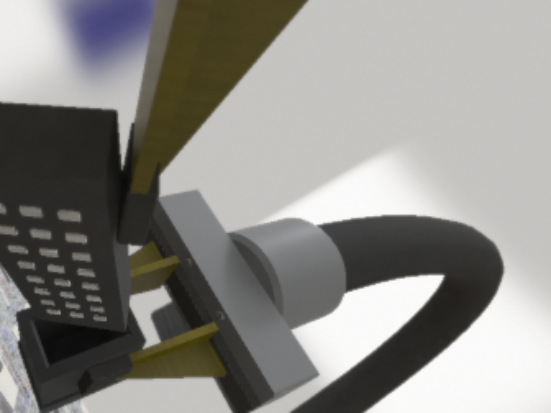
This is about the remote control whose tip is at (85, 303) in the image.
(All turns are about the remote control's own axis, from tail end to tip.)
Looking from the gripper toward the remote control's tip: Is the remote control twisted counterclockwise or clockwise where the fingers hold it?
Clockwise
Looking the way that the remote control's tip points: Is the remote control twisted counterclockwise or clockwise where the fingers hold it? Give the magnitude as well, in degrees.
Clockwise, 4°
